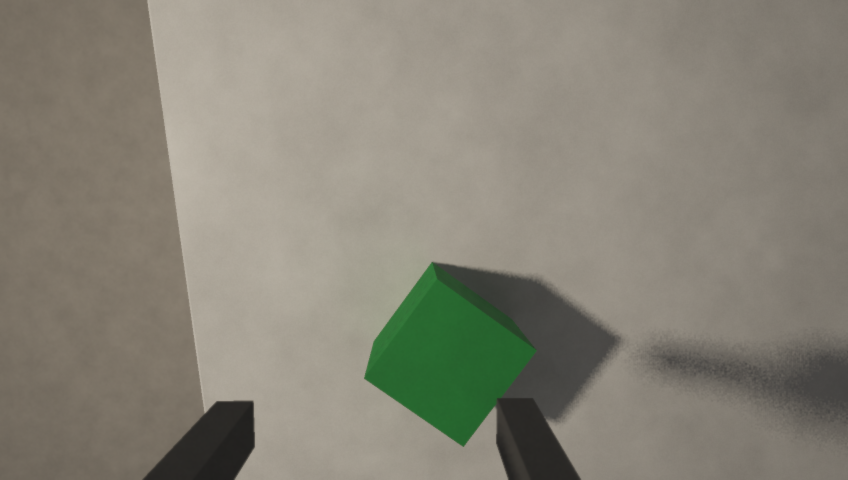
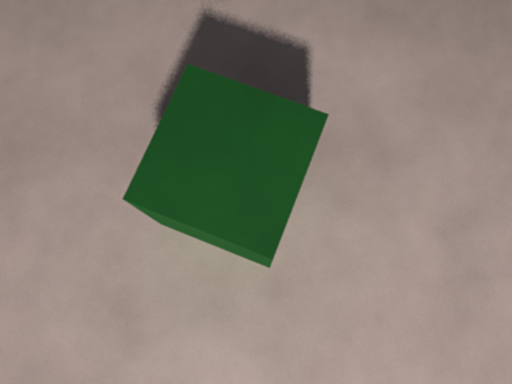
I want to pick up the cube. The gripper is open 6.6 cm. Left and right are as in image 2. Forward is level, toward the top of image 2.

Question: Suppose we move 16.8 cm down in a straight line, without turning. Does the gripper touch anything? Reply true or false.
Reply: true
